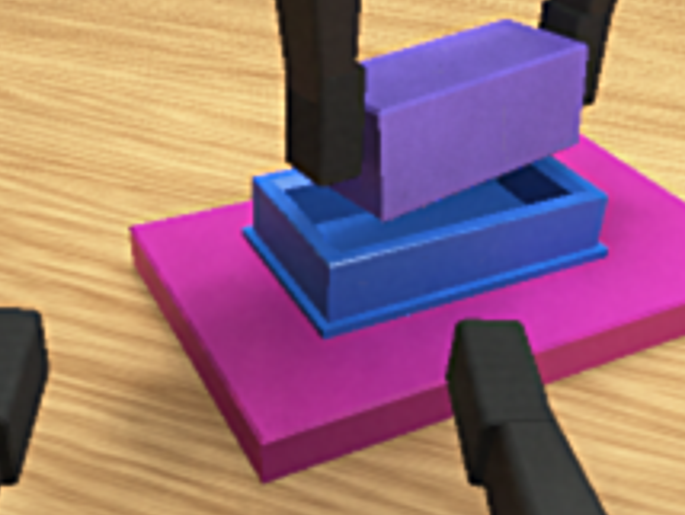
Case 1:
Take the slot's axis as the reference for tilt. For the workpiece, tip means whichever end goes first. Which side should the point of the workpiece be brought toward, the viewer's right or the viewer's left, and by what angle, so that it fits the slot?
The viewer's left, 5.2°

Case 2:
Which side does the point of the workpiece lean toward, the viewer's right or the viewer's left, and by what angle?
The viewer's right, 5.2°

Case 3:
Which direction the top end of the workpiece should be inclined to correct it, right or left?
It should be inclined to the right.

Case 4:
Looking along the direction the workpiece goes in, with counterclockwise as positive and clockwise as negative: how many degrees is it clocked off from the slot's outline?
8.0°

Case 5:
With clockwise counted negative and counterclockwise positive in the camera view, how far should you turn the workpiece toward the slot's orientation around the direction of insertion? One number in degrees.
-8.0°

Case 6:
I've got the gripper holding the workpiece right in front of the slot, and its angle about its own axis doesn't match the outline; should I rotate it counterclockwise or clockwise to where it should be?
Rotate it 8.0° clockwise.

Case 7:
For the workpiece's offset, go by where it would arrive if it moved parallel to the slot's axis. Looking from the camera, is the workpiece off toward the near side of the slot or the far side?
Far side

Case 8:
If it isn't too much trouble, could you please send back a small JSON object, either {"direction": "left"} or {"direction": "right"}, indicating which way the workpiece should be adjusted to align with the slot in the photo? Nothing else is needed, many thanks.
{"direction": "left"}

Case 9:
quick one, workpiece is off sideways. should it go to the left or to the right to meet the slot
to the left
